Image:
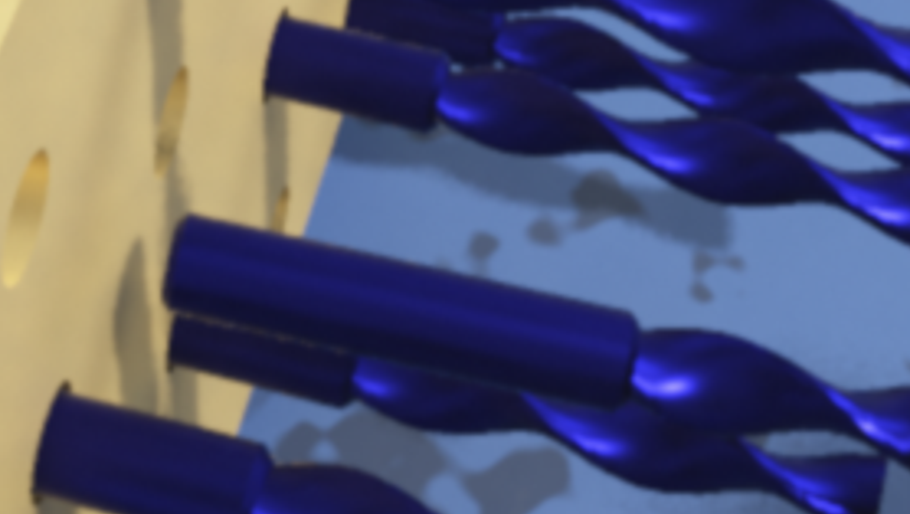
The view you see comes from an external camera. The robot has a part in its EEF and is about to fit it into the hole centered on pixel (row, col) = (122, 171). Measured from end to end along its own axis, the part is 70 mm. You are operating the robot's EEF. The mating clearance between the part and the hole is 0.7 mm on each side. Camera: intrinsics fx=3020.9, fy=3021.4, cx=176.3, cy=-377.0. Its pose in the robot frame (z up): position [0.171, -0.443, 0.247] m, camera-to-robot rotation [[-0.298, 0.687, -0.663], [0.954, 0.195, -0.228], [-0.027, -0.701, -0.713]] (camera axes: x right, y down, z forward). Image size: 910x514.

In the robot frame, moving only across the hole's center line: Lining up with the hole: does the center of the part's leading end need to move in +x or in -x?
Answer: -x

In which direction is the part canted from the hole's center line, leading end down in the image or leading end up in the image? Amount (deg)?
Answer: 1 degree down

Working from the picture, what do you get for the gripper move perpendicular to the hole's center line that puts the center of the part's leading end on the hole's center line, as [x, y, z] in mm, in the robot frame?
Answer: [-10.4, 0.0, 0.2]

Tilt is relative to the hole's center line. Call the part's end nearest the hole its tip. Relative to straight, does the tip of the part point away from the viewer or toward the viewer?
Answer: toward

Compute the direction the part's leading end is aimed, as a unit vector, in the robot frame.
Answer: [0.10, -0.99, 0.11]

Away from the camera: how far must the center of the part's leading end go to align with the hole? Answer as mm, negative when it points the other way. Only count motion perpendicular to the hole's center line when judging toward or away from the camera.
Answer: 5.4

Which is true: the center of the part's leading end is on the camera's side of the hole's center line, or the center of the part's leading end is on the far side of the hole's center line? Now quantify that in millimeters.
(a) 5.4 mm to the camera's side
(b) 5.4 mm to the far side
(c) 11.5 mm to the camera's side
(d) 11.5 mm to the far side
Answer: a

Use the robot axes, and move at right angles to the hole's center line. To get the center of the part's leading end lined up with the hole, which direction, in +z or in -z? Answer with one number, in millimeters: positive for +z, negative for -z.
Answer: 0.2

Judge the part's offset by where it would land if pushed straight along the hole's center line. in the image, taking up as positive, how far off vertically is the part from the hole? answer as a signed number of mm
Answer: -8.9 mm

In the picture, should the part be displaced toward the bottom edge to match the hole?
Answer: No

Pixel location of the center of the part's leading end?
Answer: [168, 259]

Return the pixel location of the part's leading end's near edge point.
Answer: [166, 259]

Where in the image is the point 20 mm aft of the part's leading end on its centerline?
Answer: [462, 325]

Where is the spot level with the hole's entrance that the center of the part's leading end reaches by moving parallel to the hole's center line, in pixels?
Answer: [125, 248]

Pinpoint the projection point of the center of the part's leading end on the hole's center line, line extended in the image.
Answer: [213, 133]
